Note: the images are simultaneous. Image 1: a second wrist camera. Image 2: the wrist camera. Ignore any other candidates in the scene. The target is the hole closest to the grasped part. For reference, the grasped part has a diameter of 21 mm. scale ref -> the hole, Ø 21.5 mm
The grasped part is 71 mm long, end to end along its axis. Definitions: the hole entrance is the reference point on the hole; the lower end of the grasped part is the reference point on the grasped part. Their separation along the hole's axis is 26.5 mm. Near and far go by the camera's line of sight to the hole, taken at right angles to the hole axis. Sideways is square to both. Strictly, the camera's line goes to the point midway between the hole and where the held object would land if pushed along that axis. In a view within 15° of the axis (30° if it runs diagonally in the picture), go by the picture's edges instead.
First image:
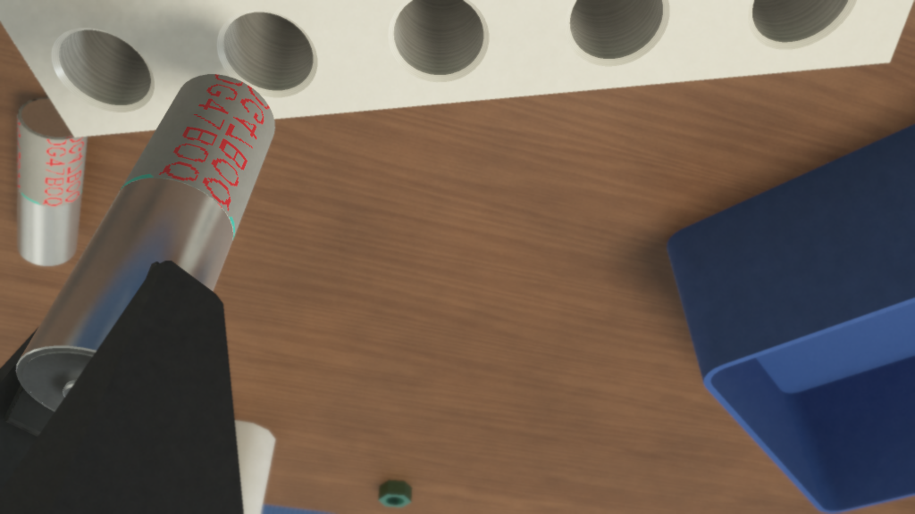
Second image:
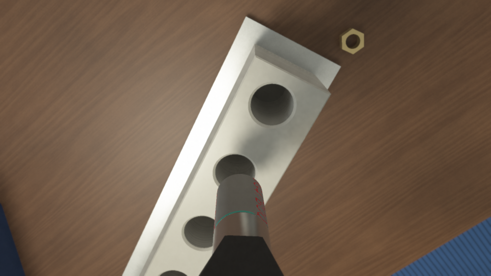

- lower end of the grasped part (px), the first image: [226, 116]
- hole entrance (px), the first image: [267, 55]
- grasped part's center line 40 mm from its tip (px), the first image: [162, 247]
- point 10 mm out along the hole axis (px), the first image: [259, 79]
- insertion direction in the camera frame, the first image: [0.00, -0.74, 0.68]
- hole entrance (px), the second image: [235, 173]
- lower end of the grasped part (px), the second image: [239, 194]
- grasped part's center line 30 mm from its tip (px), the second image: [241, 231]
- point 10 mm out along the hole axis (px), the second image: [234, 182]
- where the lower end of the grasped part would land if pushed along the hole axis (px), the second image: [241, 169]
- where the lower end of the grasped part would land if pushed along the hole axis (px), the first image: [251, 50]
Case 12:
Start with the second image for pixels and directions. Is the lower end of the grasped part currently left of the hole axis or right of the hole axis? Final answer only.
right
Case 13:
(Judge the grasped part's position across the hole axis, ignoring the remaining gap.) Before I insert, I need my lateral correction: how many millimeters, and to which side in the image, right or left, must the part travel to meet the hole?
3.0 mm, left
